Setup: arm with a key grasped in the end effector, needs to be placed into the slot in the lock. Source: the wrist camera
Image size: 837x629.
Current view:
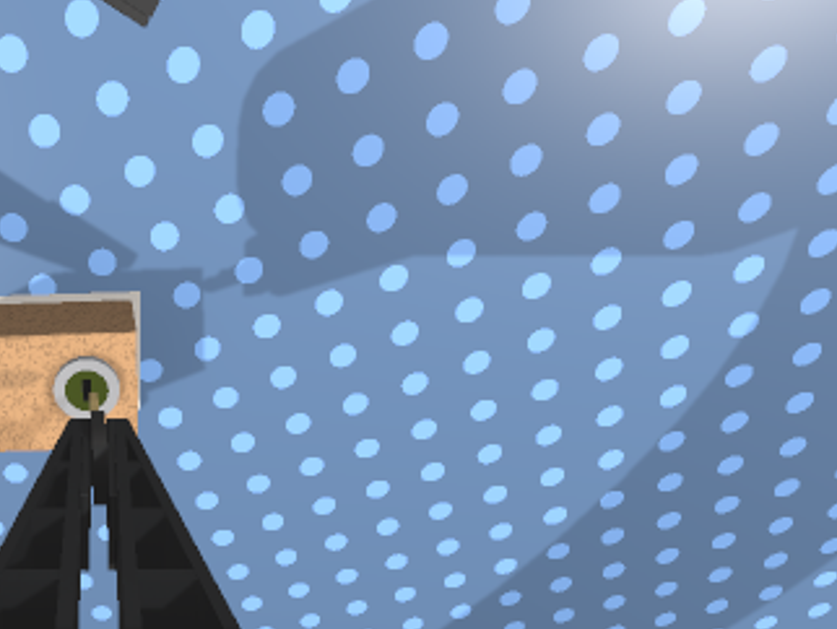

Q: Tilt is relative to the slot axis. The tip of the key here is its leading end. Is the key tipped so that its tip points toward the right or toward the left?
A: Its tip points toward the left.
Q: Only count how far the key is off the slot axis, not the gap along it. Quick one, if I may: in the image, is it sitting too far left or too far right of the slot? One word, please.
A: right
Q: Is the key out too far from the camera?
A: No
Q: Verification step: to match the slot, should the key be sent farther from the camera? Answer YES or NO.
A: YES
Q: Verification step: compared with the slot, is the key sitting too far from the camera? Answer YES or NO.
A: NO
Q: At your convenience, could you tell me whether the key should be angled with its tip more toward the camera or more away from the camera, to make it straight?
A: Away
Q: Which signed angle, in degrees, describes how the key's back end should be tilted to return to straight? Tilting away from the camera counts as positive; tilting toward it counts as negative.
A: -3°
